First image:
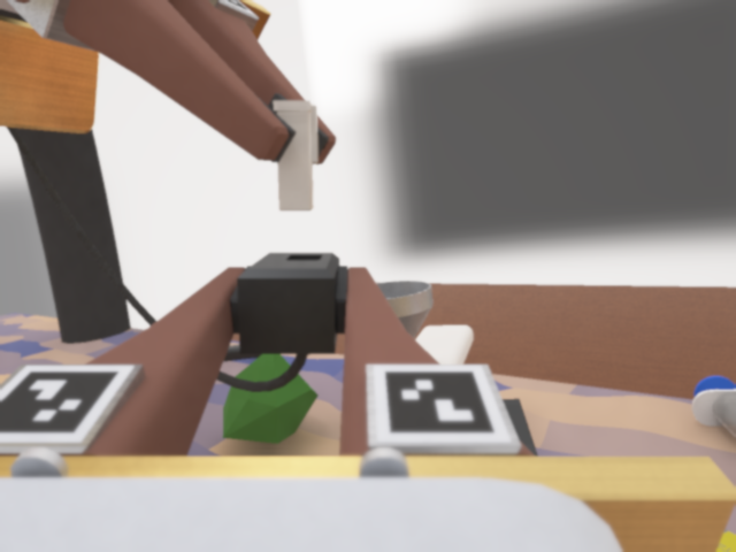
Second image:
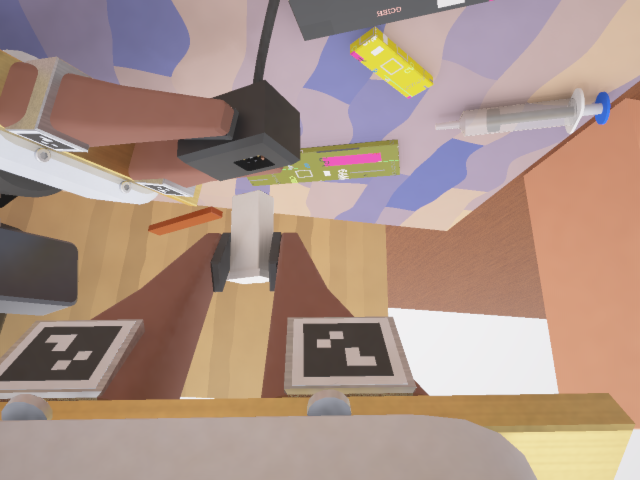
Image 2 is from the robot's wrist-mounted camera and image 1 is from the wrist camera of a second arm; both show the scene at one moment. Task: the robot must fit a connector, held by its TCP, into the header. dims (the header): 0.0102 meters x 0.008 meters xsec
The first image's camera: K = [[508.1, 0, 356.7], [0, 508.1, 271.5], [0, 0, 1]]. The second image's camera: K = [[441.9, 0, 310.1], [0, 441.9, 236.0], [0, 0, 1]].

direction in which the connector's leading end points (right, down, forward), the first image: [0.01, 0.99, 0.16]
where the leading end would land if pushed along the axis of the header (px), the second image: (253, 160)
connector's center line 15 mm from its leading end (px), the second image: (252, 248)
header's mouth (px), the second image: (254, 163)
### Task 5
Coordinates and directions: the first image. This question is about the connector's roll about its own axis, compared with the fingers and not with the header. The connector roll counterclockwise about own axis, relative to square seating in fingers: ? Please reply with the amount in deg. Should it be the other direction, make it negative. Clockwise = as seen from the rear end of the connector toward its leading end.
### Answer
+30
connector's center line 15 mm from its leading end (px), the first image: (295, 145)
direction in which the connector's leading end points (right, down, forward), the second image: [-0.01, -0.96, 0.26]
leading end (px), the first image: (296, 210)
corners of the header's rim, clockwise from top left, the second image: (231, 162), (261, 154), (276, 164), (247, 171)
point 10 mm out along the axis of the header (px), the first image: (304, 215)
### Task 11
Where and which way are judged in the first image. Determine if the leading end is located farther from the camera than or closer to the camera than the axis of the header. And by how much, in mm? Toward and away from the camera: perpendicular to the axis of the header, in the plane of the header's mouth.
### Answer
1.3 mm farther
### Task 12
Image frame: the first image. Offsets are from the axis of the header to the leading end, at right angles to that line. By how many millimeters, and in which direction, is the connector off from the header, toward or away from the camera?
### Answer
1.3 mm away from the camera
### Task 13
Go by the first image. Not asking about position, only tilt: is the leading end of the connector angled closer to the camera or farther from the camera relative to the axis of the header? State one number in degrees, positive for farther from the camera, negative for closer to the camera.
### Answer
0
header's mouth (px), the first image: (304, 257)
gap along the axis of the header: 11.1 mm
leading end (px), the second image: (253, 196)
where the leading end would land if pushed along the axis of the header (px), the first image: (297, 256)
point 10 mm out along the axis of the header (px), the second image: (253, 195)
